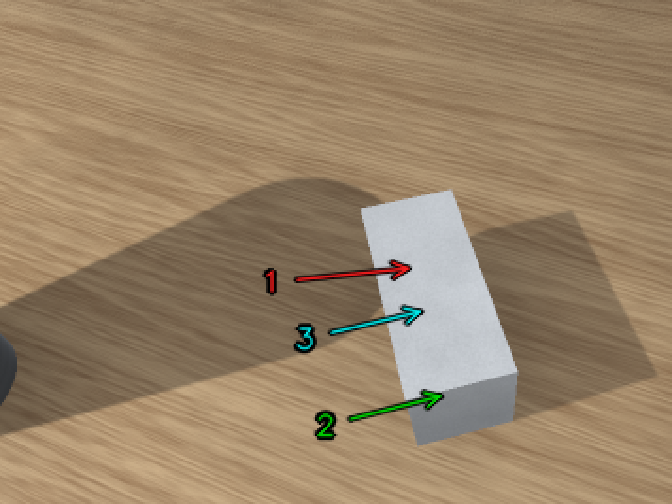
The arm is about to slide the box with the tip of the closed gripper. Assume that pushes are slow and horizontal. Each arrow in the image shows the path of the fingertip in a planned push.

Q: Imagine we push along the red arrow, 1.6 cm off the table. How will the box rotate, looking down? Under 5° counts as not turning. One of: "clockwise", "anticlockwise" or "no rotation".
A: clockwise
